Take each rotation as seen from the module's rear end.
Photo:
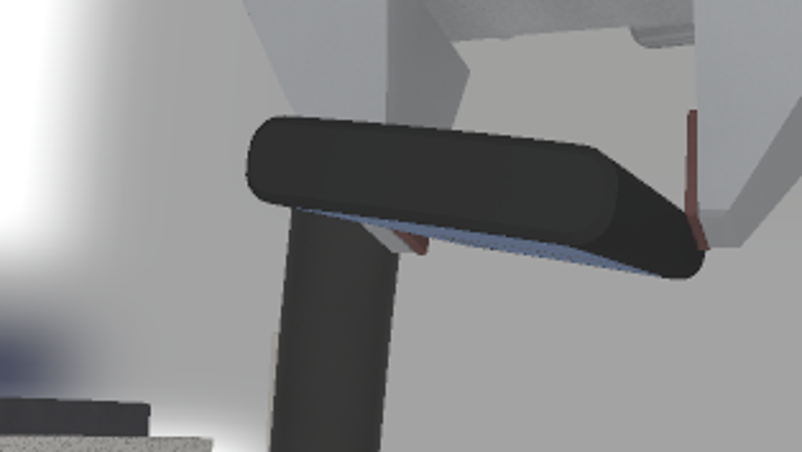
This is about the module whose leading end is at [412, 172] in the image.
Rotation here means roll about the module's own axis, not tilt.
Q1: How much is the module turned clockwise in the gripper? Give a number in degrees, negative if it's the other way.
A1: -10
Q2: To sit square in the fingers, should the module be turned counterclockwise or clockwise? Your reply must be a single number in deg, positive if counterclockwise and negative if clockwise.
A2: -10
